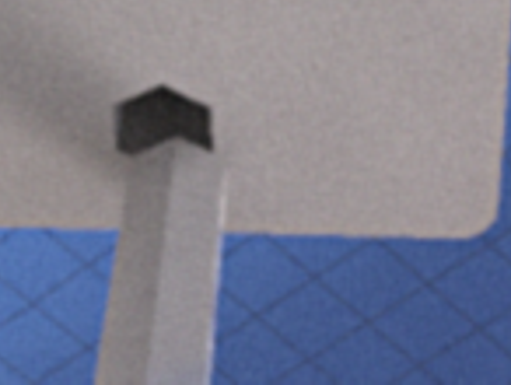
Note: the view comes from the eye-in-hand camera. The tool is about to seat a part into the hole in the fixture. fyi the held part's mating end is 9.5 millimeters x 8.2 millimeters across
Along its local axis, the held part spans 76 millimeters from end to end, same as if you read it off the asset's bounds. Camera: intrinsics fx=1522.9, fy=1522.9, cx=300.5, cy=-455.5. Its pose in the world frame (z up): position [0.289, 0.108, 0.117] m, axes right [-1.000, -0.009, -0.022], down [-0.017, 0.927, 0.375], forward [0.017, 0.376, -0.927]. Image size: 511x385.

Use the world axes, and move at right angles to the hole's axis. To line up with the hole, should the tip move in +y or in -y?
-y

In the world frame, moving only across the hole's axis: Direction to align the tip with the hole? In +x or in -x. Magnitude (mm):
+x, 1 mm

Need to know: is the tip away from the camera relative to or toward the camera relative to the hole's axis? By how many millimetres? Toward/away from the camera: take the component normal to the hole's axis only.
Away, 5 mm

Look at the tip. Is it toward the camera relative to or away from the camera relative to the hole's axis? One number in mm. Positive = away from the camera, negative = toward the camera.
5

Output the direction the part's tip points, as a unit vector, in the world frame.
[0.00, -0.01, -1.00]

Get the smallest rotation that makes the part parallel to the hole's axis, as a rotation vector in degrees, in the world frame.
[0, 0, 0]

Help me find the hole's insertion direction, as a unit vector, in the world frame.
[0.00, 0.00, -1.00]

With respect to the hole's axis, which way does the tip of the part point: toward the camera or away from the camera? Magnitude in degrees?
0°
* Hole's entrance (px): [163, 129]
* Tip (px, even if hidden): [179, 173]
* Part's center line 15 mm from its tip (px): [161, 317]

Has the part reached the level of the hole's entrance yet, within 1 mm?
Yes
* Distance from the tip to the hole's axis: 5 mm
